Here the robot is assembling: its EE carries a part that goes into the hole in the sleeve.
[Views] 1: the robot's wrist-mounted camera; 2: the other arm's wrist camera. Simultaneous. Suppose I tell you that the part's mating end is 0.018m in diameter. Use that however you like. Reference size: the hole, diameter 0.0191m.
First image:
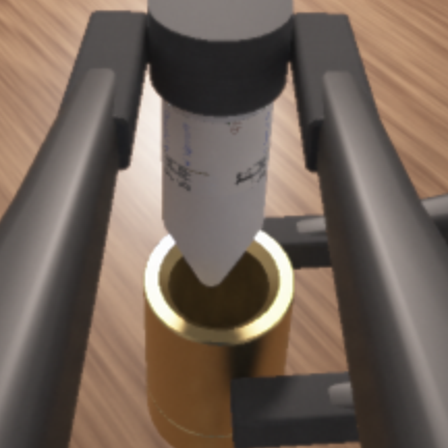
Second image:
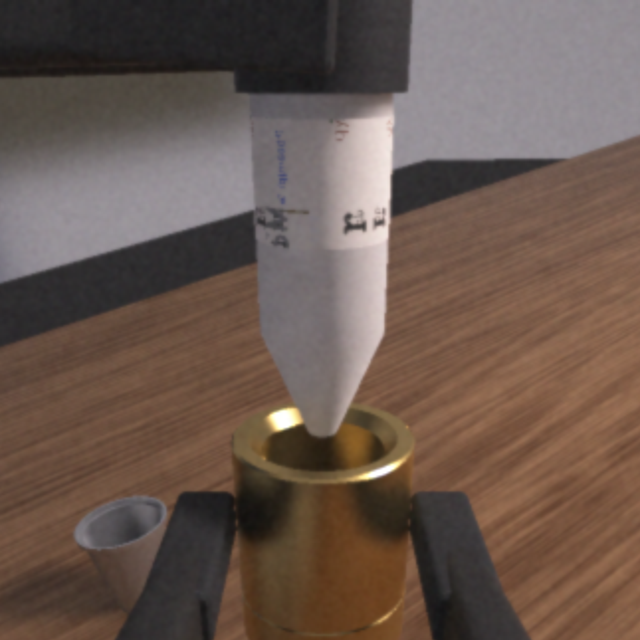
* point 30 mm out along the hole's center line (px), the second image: (322, 234)
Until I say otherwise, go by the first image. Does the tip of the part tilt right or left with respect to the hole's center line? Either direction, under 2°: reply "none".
none
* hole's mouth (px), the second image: (322, 435)
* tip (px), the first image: (210, 275)
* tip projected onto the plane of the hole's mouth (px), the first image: (210, 276)
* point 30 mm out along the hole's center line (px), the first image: (224, 154)
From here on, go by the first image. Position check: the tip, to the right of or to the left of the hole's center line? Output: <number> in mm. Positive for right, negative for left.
-1.6
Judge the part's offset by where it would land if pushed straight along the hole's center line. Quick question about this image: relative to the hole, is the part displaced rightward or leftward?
It's displaced leftward.
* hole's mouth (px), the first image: (219, 276)
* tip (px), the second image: (322, 430)
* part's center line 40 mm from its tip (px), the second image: (321, 150)
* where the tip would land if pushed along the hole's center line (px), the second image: (322, 431)
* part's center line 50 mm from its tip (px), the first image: (218, 55)
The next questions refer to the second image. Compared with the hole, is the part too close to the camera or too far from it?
Too far
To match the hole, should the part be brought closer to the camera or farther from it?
Closer
